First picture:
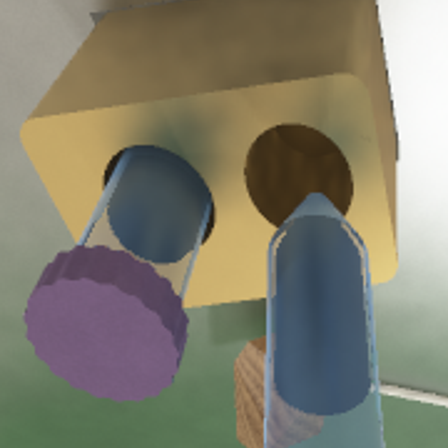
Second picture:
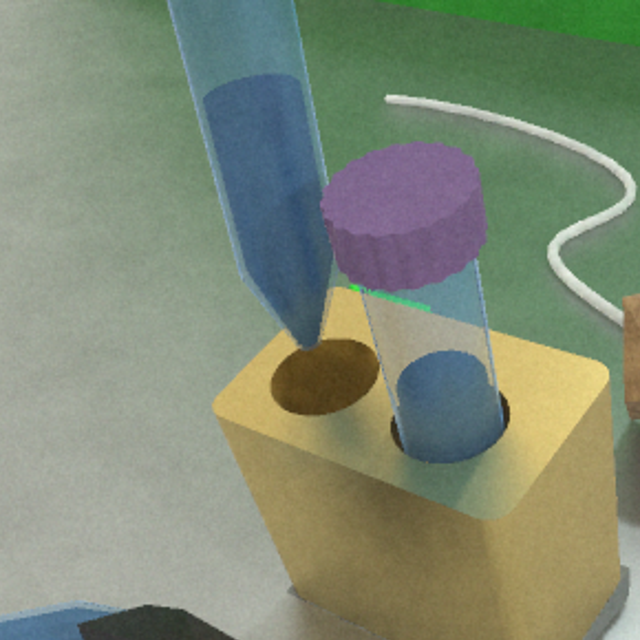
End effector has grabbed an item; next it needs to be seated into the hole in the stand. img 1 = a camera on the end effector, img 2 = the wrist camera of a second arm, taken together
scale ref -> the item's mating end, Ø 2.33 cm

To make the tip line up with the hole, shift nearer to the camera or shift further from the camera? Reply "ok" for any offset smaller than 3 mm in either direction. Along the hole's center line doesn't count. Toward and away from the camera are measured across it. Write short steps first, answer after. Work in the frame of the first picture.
The first picture: tip at [317, 203], hole at [299, 183]
The second picture: tip at [308, 343], hole at [324, 375]
Let g be the gap along the axis, d the offset away from the first picture's camera, and s the offset to the right in the first picture
s ≈ 4.9 mm
In the first picture it looks 3.1 mm out along the axis: 0.43 g + 0.9 d - 0.03 s = 3.1
In the second picture it looks 8.3 mm out along the axis: 0.77 g + 0.19 d + 0.61 s = 8.3
Solving: g = 6.8 mm, d = 0.4 mm
Answer: ok

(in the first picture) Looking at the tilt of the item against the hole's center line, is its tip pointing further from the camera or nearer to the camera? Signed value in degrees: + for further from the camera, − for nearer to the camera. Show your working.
Tip at [317, 203]
50 mm back along its center line: [321, 352]
If it were straight, that would be at [302, 324]
The difference has a component of 25.3 px further from the camera
At about 4.07 px/mm, that's 25.3 / 4.07 = 6.2 mm
Its rear end leans asin(6.2 / 50) = 7° that way, so its tip points nearer to the camera
Answer: -7

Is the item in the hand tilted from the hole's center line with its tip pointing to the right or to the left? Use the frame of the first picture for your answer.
left

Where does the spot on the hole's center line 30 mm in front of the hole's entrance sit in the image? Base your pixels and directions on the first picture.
[289, 246]

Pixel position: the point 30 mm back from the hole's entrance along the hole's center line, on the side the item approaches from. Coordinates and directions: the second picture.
[290, 273]

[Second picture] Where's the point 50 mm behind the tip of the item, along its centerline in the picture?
[261, 134]

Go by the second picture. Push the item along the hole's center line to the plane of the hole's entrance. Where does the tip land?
[316, 365]

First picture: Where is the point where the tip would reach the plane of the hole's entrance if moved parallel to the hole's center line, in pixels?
[318, 190]
